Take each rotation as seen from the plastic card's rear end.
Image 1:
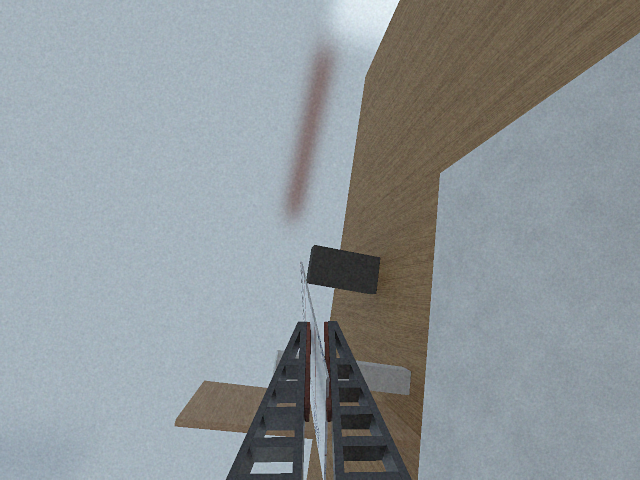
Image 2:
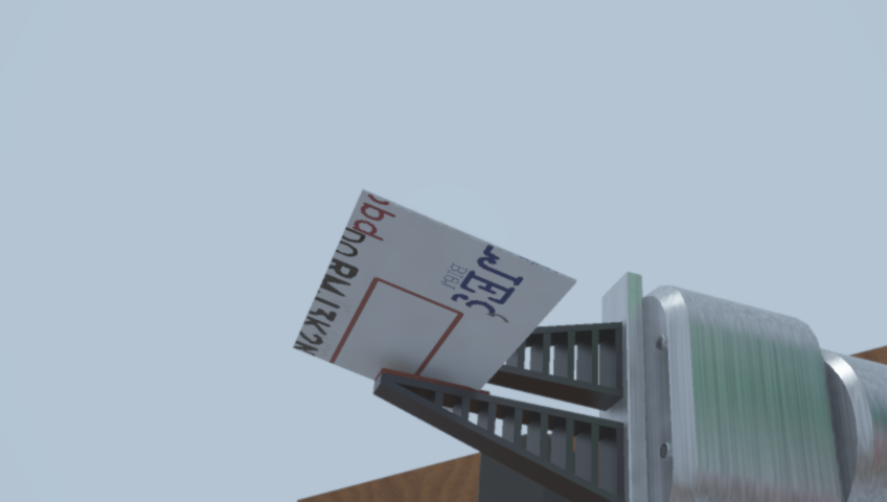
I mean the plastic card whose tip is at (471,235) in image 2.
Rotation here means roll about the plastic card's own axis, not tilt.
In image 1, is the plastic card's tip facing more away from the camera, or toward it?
Away

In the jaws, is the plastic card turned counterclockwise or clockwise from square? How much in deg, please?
10° counterclockwise
